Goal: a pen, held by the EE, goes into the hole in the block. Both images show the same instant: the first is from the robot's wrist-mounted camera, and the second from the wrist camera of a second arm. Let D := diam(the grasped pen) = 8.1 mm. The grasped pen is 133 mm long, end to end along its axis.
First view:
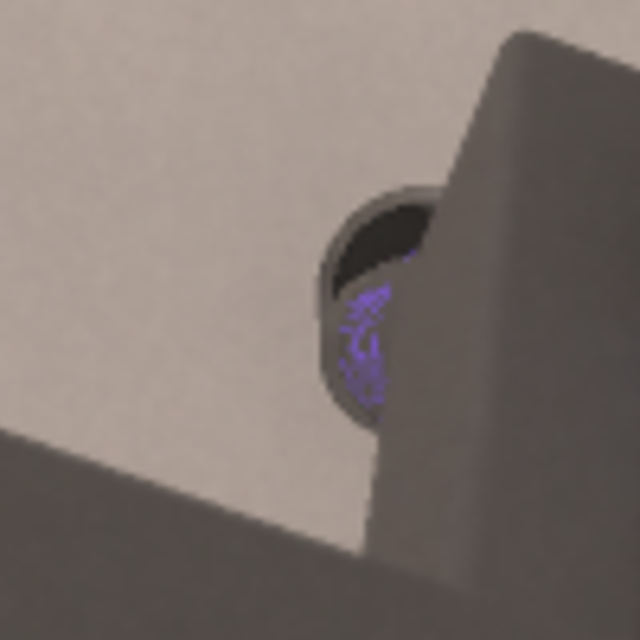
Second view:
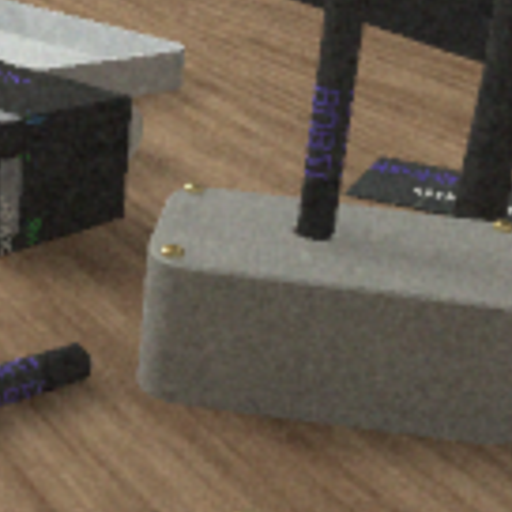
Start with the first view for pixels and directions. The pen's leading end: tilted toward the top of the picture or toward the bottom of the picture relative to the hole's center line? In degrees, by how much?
3° down
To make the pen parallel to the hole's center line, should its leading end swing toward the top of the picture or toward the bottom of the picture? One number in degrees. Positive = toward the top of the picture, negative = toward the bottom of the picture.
+3
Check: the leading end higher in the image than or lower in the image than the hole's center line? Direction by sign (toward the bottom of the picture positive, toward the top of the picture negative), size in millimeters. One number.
+2.5
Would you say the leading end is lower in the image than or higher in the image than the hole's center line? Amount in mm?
2.5 mm lower
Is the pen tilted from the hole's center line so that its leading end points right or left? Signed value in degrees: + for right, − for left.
0
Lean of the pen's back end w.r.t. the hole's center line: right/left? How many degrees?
0°
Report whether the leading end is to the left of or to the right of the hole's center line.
Left
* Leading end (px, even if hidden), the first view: (404, 350)
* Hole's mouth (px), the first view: (425, 295)
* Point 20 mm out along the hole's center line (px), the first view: (466, 303)
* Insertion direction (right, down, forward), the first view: [-0.15, 0.15, 0.98]
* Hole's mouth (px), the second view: (315, 232)
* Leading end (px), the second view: (315, 235)
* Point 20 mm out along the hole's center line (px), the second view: (328, 142)
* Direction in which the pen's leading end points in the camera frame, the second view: [-0.10, 0.92, 0.37]
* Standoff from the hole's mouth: 0.3 mm
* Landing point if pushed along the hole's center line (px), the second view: (314, 236)
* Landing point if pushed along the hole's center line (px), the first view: (403, 350)
